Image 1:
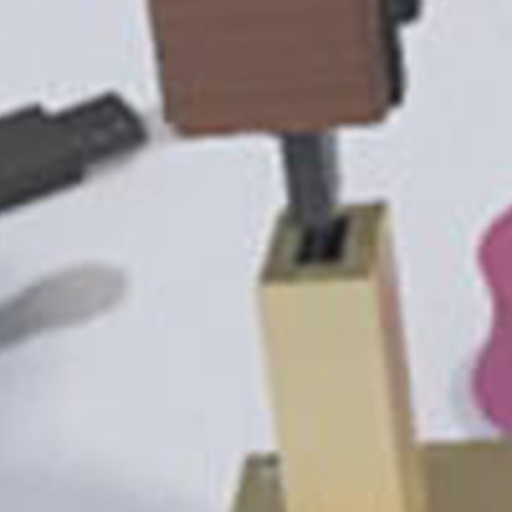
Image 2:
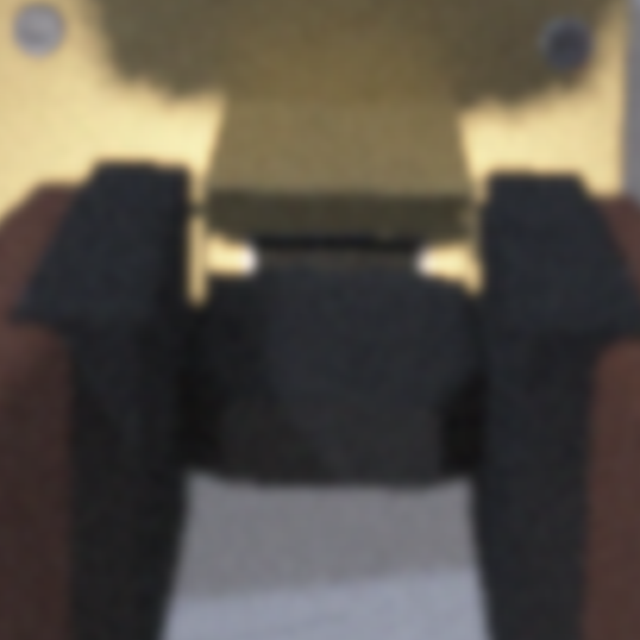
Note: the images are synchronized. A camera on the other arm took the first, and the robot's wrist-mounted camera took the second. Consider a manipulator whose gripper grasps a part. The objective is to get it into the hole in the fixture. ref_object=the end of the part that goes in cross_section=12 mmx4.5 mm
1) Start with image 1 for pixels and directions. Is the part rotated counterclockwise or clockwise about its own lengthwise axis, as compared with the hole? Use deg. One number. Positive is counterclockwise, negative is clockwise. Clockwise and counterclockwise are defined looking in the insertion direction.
0
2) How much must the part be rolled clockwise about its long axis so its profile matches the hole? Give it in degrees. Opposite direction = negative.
0
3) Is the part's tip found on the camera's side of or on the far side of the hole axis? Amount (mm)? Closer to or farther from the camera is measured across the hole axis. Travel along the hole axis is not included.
0 mm
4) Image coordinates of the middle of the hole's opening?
(323, 240)
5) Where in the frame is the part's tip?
(317, 207)
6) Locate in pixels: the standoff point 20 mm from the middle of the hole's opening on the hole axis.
(300, 69)
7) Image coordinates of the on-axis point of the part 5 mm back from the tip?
(311, 165)
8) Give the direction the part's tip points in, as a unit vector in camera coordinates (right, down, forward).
[0.08, 0.92, 0.37]
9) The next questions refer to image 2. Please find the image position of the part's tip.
(336, 281)
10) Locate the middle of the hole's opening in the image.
(336, 272)
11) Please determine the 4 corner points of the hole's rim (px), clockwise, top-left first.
(251, 236), (423, 240), (421, 307), (250, 303)
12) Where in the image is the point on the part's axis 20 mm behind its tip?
(334, 351)
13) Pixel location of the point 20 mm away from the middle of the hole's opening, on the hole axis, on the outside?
(335, 338)
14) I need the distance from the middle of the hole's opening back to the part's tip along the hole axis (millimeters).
4
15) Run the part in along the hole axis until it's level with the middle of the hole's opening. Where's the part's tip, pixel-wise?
(337, 269)
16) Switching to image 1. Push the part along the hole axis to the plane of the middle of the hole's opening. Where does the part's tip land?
(321, 240)
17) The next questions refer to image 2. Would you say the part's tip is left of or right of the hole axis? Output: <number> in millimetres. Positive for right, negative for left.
0
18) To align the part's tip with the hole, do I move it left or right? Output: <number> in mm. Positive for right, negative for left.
0
